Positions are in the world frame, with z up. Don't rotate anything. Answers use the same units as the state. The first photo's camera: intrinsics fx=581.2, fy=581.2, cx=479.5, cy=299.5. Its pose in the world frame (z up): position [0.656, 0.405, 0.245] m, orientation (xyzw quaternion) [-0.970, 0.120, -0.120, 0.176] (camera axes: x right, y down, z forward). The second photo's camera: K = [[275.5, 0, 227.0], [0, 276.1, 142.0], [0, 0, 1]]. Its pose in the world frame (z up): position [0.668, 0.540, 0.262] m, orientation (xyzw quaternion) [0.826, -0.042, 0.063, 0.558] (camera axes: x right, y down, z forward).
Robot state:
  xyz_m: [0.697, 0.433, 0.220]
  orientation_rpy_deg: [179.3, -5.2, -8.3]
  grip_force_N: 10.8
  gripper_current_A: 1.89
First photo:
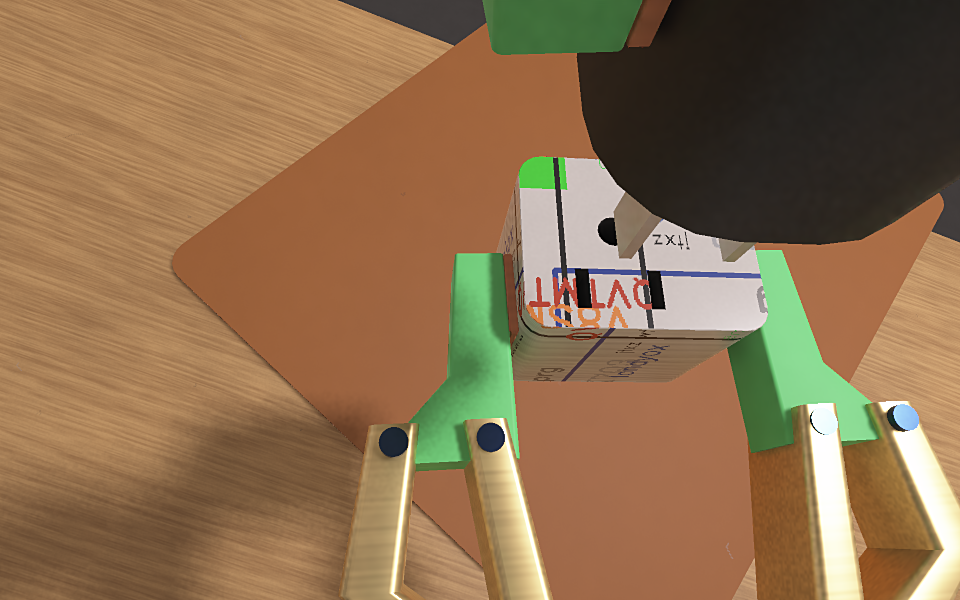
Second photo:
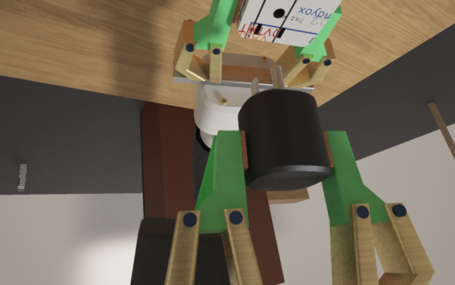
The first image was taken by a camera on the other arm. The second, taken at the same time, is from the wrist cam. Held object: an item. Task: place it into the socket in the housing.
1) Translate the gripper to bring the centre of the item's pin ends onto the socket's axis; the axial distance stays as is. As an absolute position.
[0.702, 0.437, 0.220]

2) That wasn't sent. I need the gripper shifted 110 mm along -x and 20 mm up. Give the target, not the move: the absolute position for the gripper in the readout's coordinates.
[0.587, 0.433, 0.240]
